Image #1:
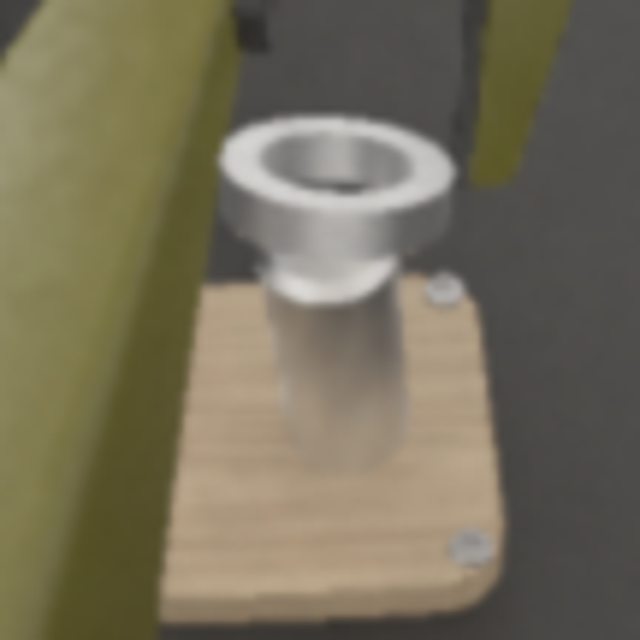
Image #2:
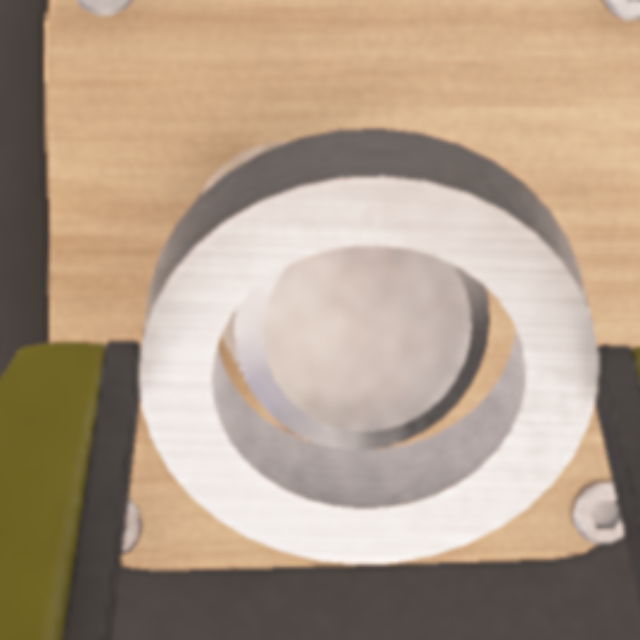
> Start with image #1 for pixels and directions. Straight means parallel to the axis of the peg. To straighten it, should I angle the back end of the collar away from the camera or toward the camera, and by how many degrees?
Toward the camera, 20 degrees
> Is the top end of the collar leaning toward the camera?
No
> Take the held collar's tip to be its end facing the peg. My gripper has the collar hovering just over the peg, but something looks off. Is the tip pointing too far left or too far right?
Too far left.
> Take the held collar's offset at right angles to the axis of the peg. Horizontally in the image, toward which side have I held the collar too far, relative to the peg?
The right.
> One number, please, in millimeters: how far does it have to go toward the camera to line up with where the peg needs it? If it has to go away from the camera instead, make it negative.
-1.8 mm
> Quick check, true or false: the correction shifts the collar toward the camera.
False
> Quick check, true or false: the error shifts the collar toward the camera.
True
